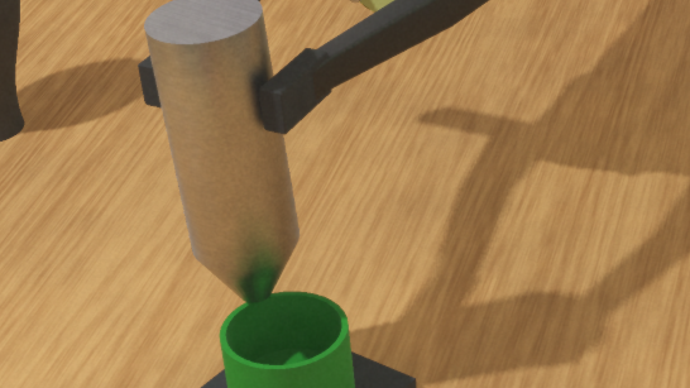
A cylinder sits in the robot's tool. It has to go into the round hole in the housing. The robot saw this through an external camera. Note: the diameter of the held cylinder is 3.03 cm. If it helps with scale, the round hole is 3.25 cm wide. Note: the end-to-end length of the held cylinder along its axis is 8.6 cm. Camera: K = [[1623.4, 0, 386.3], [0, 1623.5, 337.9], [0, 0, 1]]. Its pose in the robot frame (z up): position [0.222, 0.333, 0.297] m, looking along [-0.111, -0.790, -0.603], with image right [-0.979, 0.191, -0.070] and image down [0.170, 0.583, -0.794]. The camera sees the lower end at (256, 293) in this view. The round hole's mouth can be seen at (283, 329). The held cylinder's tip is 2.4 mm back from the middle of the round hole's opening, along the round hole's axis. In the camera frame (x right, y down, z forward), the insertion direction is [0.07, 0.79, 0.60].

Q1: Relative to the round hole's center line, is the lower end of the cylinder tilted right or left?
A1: right

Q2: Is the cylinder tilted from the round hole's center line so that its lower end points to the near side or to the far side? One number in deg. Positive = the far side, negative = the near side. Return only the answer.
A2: -1

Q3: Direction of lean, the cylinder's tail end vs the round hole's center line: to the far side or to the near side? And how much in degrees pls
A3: far side, 1°

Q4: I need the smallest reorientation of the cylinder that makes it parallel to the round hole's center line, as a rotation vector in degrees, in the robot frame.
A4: [-1, -2, 0]

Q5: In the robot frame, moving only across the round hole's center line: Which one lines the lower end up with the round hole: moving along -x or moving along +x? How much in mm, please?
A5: -x, 5.5 mm

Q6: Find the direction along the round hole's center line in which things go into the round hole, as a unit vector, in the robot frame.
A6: [0.00, 0.00, -1.00]

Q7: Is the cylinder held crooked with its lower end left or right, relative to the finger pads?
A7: right

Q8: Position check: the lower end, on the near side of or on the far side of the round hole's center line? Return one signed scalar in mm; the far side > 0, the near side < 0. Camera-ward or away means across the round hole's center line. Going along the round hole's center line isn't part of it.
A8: 15.3

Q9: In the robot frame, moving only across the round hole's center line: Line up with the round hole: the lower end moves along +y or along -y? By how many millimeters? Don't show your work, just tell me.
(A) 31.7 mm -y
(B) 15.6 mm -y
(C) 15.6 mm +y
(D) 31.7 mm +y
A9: C

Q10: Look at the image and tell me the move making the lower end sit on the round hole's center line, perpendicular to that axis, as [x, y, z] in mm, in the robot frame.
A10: [-5.5, 15.6, 0.0]

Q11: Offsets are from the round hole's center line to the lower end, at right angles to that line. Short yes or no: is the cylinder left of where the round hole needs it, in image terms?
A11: Yes
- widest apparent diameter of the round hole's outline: 116 px
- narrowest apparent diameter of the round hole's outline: 69 px
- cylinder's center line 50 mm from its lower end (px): (226, 140)
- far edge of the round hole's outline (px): (278, 295)
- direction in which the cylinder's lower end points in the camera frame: [0.11, 0.80, 0.59]
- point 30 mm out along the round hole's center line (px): (271, 239)
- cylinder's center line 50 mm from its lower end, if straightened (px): (233, 141)
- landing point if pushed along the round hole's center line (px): (257, 300)
